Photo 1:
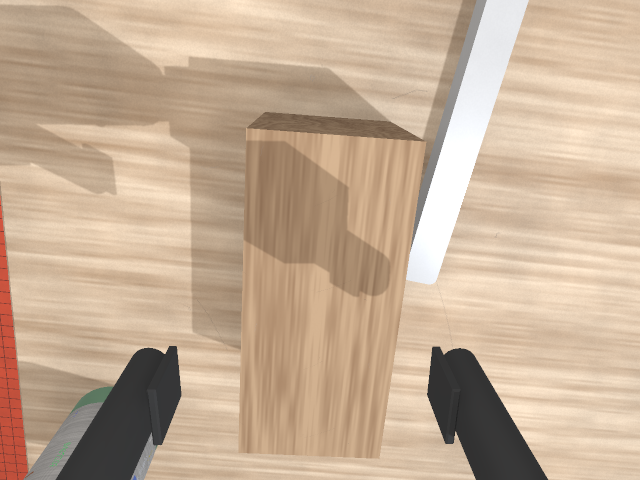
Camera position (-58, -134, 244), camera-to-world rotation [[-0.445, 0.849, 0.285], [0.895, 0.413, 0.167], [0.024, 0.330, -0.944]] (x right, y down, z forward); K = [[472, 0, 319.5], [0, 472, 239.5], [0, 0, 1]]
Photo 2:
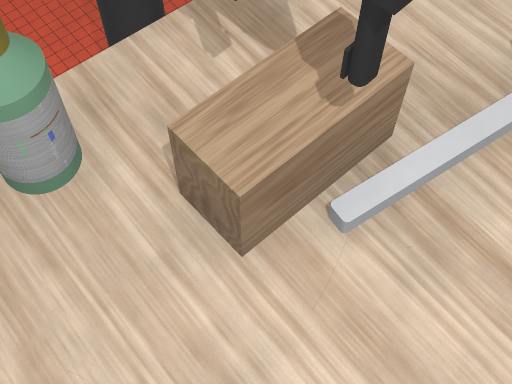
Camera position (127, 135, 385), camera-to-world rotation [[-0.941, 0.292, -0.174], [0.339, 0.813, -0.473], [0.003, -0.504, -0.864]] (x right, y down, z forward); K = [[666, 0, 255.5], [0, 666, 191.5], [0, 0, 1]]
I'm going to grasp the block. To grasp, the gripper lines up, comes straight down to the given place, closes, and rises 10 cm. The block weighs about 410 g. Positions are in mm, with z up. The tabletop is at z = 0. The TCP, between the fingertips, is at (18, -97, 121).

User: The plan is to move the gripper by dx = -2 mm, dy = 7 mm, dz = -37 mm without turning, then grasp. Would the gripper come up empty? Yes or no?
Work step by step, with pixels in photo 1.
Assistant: Open fingertips: (224, 316) and (423, 316)
Their height above the table: 84 mm
Way in: clear.
Between the pads: nothing. They close 7 mm short of it.
Answer: Yes

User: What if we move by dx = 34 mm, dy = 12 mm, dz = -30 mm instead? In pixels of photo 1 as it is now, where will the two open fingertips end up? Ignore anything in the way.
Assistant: (196, 404) and (391, 403)

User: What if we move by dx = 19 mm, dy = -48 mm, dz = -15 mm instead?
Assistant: (30, 333) and (264, 333)
